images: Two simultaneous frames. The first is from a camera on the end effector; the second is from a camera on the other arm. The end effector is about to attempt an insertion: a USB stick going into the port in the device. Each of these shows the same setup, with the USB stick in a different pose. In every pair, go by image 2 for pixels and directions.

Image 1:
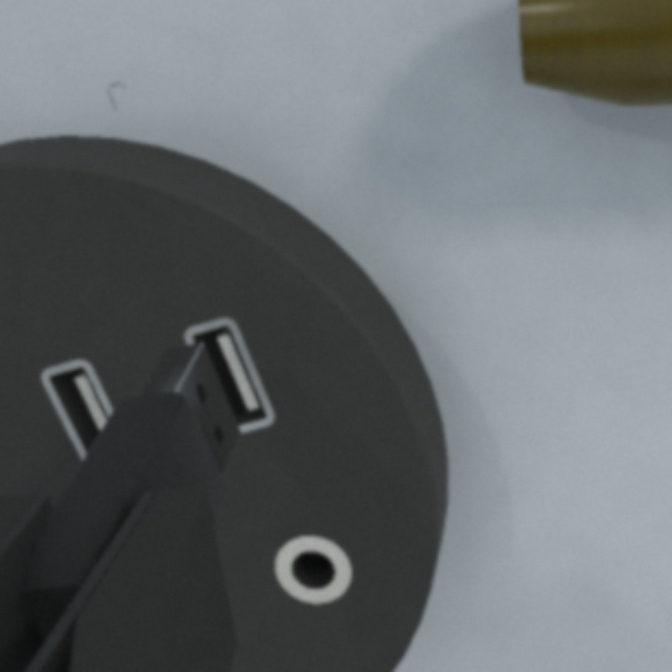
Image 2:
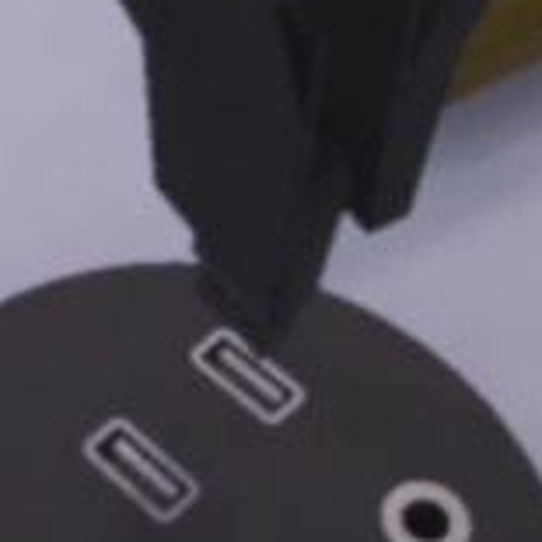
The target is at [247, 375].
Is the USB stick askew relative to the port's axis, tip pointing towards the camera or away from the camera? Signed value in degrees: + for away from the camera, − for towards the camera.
9
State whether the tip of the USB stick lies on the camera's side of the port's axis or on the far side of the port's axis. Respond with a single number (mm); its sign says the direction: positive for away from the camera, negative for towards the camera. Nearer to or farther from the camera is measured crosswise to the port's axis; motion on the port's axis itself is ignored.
1.6
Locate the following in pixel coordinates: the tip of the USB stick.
[240, 317]

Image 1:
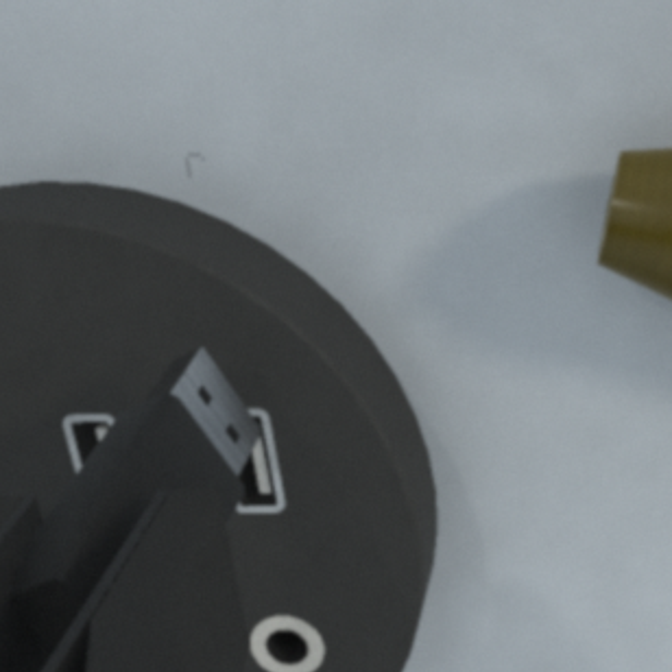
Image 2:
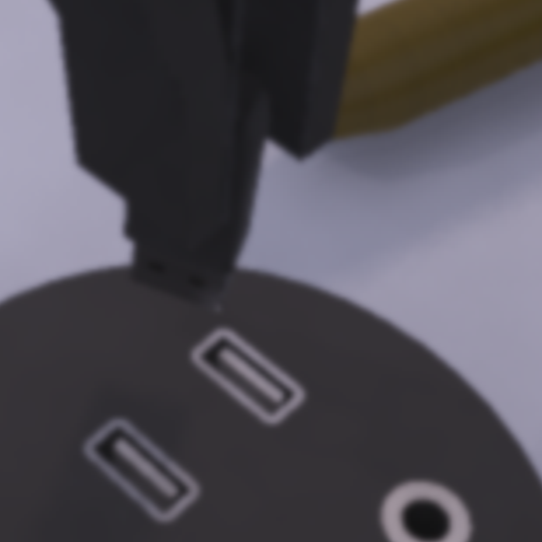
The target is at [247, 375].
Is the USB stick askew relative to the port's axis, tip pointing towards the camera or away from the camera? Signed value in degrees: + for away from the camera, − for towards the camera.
7
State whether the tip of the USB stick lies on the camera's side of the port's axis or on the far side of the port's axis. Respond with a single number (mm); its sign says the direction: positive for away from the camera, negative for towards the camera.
7.8
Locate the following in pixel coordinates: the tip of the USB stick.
[180, 282]

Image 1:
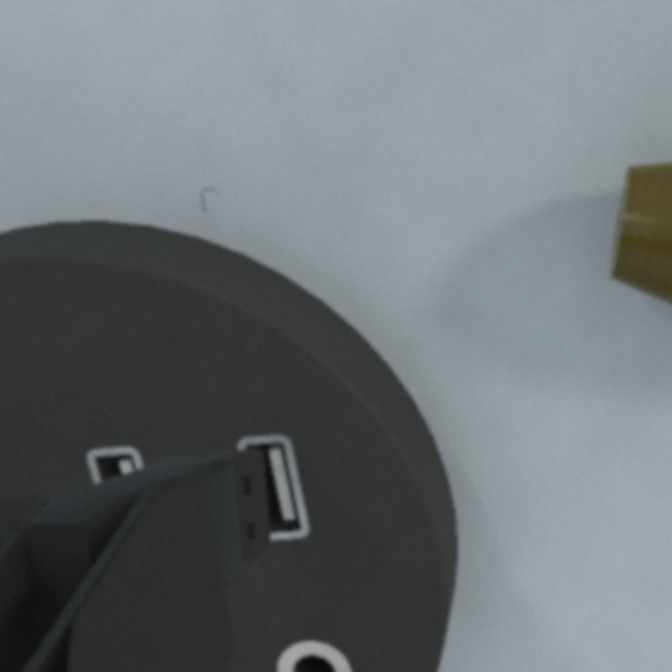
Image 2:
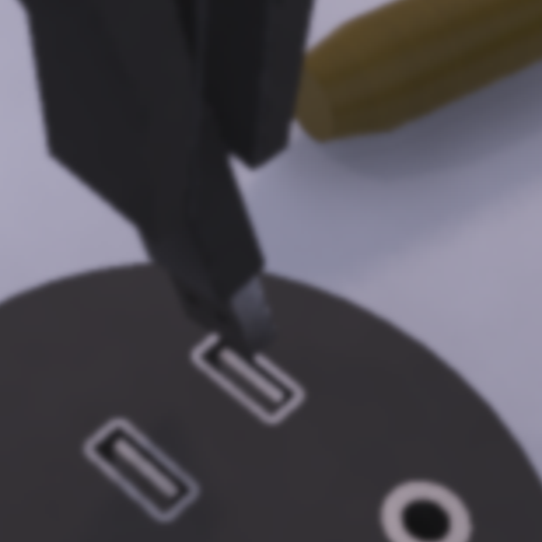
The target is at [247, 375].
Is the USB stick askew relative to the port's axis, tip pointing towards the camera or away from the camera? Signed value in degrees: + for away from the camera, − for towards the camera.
-4
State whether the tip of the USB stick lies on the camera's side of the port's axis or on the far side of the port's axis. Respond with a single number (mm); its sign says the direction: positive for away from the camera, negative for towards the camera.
1.2
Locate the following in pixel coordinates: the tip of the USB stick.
[231, 326]

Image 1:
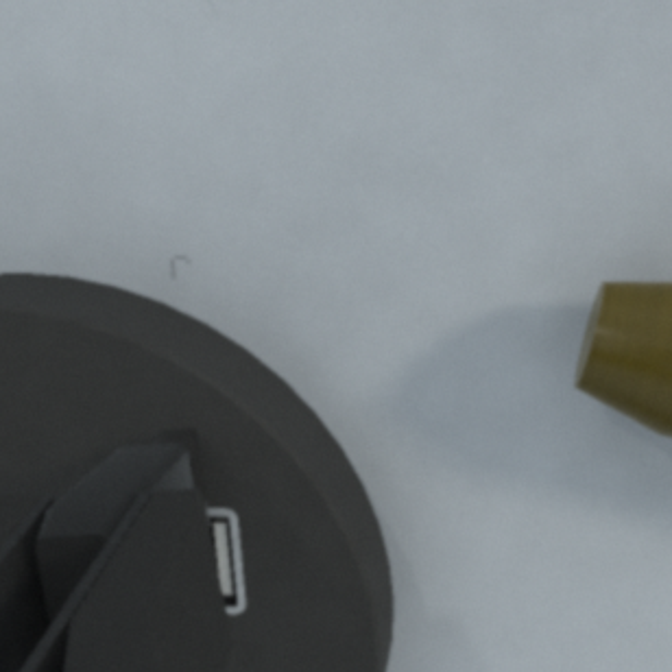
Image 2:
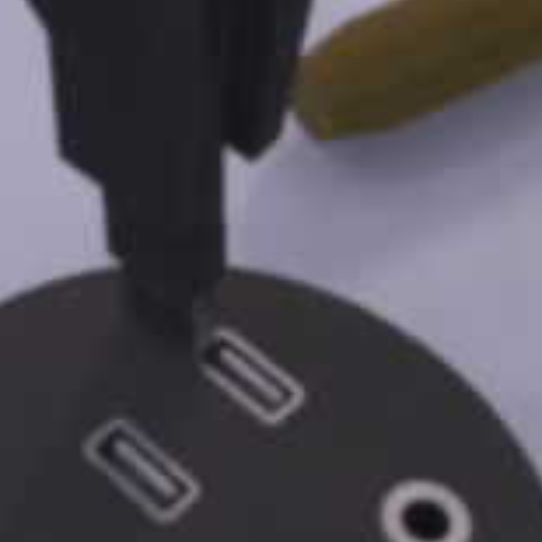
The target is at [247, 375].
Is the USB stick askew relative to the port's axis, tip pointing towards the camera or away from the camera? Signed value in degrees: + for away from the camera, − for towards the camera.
-7
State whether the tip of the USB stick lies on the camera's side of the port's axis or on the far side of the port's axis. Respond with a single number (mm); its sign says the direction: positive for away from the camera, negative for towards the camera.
5.3
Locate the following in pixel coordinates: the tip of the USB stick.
[170, 327]
